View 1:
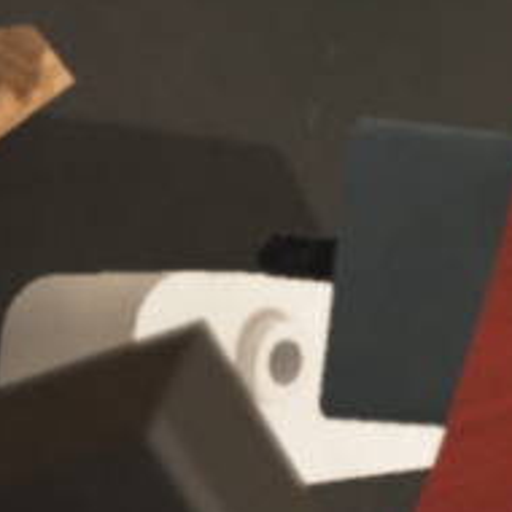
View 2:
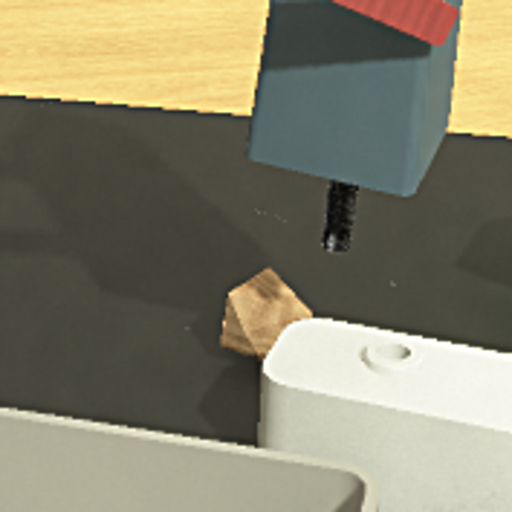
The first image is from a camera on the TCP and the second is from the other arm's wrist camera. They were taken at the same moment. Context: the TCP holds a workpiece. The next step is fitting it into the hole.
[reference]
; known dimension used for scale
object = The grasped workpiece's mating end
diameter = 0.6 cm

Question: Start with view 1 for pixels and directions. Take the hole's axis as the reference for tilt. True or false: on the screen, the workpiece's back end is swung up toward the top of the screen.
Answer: False
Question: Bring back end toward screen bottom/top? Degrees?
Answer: Toward screen top, 5°
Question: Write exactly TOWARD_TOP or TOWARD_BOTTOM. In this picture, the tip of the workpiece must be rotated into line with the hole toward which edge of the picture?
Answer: TOWARD_BOTTOM
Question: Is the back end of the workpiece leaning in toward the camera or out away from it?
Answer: away
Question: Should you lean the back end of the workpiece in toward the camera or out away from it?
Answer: toward
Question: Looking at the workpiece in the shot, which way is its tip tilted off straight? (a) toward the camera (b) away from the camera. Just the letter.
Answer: a
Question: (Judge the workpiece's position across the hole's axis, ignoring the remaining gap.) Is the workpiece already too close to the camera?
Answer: Yes
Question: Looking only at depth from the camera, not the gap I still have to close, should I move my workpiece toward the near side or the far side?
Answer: Toward the far side.
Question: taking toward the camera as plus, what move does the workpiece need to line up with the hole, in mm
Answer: -17.1 mm
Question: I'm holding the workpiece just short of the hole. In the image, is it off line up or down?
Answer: up
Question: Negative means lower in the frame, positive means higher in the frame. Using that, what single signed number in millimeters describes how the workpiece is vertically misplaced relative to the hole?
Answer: +14.0 mm
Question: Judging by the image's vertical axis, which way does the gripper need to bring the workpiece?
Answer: Down
